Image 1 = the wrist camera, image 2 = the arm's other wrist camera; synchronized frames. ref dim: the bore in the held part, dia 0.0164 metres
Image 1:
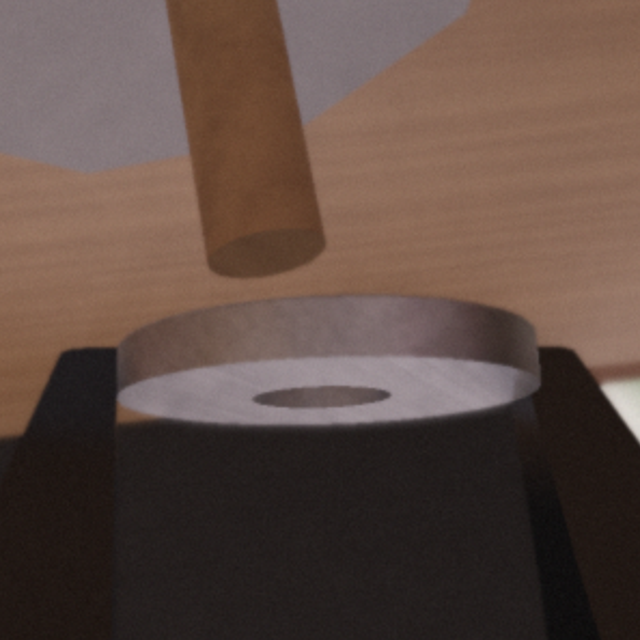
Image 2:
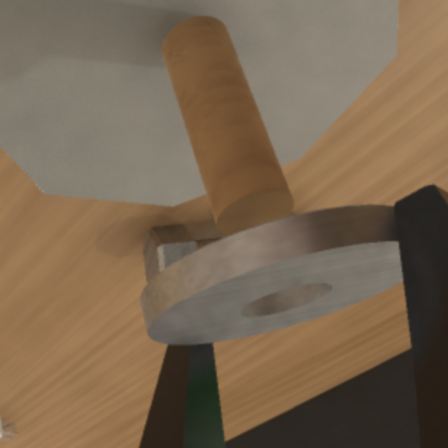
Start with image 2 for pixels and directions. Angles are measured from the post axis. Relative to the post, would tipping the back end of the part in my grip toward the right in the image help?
Yes
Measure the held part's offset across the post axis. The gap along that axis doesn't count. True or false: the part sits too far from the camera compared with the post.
False
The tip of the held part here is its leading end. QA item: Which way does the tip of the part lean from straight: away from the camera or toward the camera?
The tip leans 8.9° toward the camera.
